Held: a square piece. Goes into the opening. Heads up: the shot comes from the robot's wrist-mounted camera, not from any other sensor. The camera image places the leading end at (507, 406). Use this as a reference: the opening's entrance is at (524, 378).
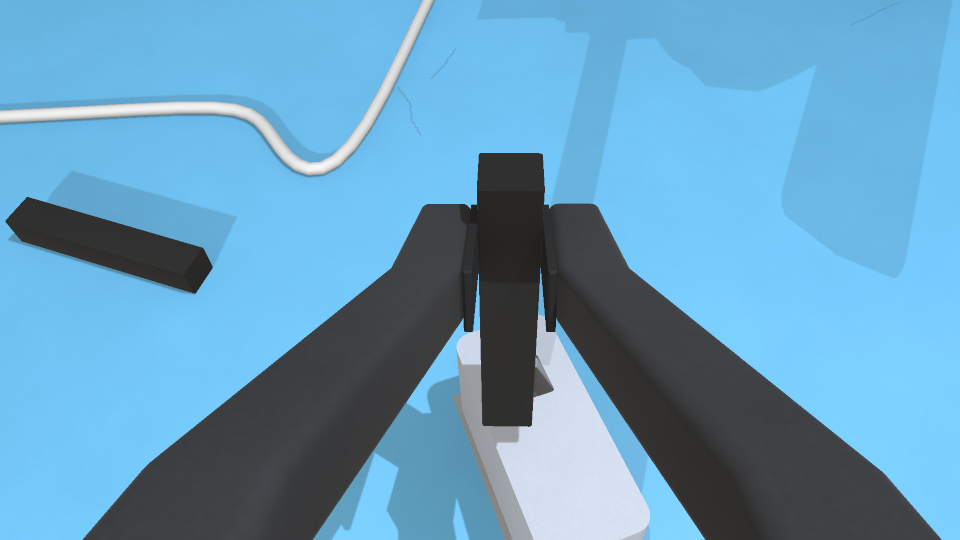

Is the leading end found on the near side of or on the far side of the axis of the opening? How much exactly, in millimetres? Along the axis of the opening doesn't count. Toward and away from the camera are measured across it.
12.4 mm to the near side
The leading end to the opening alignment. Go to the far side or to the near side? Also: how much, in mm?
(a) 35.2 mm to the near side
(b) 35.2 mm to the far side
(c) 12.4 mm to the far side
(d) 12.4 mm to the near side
c
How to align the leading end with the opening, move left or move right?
right
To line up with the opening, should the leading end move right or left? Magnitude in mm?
3.9 mm right
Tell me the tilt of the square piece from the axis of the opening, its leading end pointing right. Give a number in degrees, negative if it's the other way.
-0.5
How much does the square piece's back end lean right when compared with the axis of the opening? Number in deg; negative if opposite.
0.5
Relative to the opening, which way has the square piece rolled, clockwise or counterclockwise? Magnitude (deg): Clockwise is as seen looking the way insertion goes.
21.2° clockwise
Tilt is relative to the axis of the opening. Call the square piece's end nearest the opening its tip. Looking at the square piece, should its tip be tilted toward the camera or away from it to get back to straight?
away
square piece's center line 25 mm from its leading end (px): (508, 330)
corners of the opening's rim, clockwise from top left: (494, 367), (536, 354), (554, 390), (511, 405)
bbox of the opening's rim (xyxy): [494, 354, 554, 405]
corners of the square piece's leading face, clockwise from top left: (483, 386), (531, 387), (532, 426), (482, 426)
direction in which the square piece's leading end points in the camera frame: [0.01, 0.74, 0.67]
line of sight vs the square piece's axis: 36.8°
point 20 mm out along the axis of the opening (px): (525, 329)
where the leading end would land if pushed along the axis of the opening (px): (507, 424)
